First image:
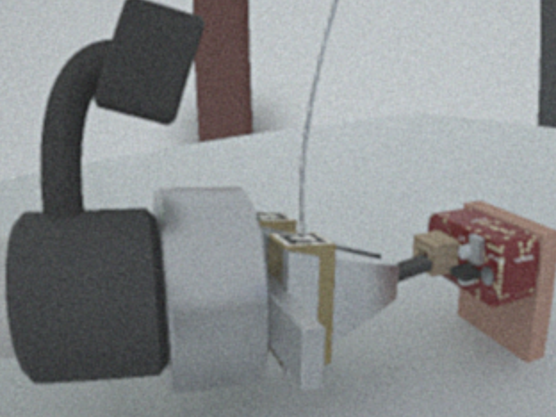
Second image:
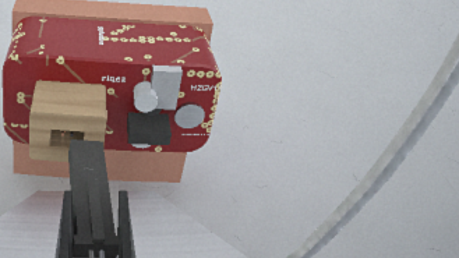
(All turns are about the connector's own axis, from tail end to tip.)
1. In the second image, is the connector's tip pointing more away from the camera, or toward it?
away
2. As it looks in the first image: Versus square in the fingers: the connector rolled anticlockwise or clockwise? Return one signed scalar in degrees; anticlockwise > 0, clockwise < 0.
-9
